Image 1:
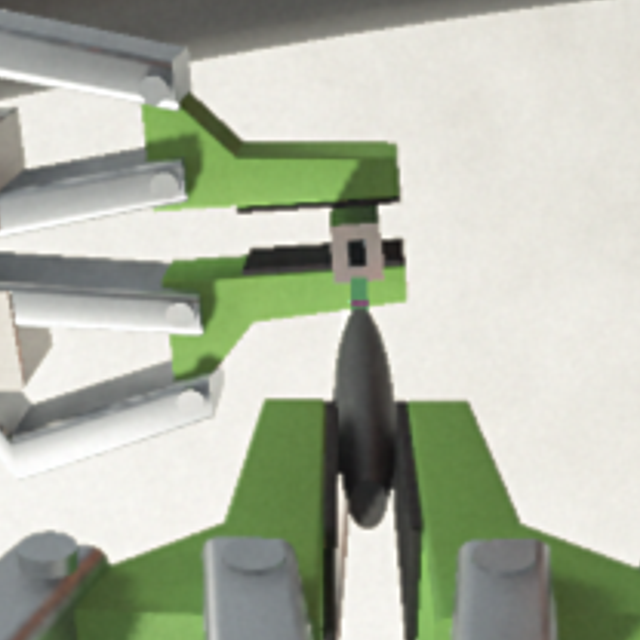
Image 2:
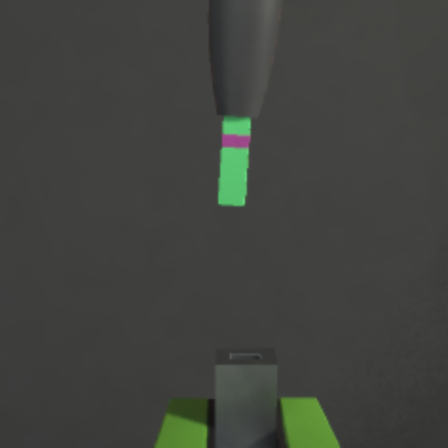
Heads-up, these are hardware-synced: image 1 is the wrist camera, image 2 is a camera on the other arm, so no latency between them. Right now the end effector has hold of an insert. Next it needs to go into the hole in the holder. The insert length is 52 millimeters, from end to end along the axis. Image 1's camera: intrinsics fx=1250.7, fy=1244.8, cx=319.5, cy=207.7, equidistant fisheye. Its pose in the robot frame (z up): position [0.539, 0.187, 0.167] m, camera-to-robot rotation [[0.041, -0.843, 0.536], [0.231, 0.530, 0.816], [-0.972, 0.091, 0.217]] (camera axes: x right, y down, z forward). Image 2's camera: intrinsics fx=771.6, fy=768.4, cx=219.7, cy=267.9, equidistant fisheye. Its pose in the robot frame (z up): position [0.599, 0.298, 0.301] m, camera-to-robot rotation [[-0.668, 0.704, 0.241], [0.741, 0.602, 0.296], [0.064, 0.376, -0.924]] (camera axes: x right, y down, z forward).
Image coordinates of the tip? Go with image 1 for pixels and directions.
x=358, y=288
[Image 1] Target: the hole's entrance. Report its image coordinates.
x=356, y=253
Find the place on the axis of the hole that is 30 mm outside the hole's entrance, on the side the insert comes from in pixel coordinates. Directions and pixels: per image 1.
x=359, y=324
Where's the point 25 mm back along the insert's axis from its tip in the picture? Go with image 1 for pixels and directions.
x=362, y=375
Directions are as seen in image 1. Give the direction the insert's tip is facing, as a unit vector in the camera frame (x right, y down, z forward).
[0.01, -0.33, 0.95]
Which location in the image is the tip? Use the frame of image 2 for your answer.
x=231, y=204
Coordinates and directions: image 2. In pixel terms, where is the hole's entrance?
x=245, y=356
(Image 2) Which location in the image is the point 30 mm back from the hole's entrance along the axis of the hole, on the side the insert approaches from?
x=247, y=150
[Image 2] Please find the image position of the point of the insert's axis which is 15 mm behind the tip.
x=238, y=97
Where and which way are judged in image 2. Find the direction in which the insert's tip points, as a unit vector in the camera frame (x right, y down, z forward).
[-0.07, 0.97, 0.21]
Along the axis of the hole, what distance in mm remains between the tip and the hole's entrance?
22.4 mm
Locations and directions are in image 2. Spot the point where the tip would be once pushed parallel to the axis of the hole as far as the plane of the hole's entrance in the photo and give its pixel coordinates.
x=230, y=356
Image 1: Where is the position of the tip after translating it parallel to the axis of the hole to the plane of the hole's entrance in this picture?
x=356, y=239
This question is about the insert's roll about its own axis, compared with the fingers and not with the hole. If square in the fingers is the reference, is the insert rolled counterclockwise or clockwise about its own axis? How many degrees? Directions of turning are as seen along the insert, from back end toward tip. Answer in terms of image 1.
Can't tell exactly from this view: somewhere between 6.0° clockwise and 24.0° counterclockwise. I'd look again from closer, or from another side.
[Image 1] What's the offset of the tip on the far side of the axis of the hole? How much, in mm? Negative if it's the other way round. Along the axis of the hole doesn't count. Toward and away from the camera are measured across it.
-2.2
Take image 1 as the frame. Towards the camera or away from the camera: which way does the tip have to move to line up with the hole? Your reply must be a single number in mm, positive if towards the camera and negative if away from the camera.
-2.2
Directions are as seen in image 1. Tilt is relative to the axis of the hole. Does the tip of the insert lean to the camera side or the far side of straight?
It leans to the camera side, by 3.7°.
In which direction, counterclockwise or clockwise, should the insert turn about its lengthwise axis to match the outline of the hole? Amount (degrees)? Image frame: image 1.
Hard to tell from this view: probably between 1.0° clockwise and 29.0° counterclockwise. A closer look or another angle would help.
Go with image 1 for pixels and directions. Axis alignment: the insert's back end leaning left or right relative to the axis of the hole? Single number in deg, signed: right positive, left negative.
0.3
